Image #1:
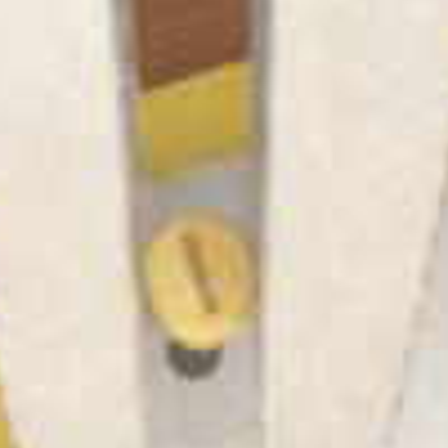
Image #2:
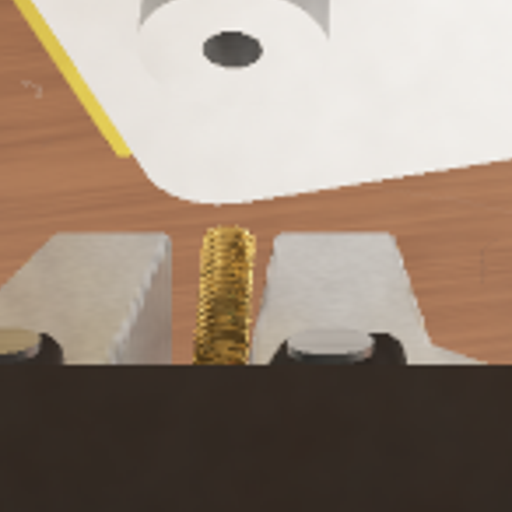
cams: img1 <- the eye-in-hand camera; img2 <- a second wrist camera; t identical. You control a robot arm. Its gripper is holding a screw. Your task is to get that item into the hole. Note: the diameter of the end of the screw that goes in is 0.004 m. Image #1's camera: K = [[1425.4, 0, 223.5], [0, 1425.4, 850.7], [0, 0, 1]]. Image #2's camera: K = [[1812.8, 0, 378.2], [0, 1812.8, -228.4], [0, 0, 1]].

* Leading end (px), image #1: (201, 324)
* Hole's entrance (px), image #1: (193, 350)
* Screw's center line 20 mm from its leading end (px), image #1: (199, 274)
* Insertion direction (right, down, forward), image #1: [-0.02, -0.21, 0.98]
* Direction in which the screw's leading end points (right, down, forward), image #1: [-0.01, -0.21, 0.98]
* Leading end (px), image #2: (229, 239)
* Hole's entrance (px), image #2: (232, 50)
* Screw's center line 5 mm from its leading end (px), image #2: (224, 299)
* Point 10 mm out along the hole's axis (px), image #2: (225, 154)
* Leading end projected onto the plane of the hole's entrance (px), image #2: (240, 52)
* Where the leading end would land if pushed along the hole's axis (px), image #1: (200, 353)
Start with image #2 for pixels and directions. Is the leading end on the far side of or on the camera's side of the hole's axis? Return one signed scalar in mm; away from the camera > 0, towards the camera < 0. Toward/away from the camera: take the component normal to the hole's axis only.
0
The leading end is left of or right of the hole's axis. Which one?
Right
